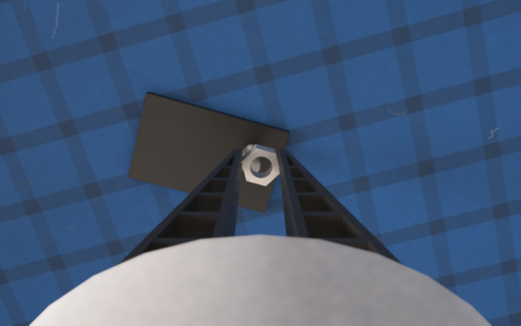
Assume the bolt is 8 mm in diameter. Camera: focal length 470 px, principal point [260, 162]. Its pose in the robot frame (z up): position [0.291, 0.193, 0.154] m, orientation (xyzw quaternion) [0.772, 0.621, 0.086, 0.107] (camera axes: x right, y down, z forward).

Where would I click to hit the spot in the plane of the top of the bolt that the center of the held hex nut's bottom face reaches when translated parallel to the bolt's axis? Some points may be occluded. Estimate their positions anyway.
[260, 157]

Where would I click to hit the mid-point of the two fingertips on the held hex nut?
[260, 157]

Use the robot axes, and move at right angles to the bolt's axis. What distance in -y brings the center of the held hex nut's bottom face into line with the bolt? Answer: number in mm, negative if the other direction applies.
4.4

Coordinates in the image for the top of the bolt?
[251, 165]

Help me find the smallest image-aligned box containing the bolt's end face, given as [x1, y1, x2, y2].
[241, 156, 260, 175]

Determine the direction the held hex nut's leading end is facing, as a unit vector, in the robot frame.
[-0.01, -0.03, -1.00]

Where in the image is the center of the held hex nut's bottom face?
[260, 162]

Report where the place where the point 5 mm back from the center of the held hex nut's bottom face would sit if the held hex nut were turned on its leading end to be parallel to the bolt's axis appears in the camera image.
[260, 165]

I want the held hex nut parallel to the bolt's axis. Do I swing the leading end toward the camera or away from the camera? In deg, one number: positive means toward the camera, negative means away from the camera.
0

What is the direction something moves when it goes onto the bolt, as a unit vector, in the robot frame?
[0.00, 0.00, -1.00]

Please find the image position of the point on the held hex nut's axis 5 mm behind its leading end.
[260, 165]

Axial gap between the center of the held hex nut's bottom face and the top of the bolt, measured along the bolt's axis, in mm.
7.6 mm

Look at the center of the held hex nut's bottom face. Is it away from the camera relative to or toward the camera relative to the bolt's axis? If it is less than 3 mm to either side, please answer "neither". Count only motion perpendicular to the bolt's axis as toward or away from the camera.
Toward

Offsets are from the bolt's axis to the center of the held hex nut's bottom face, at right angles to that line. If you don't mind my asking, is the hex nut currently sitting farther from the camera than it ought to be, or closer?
closer
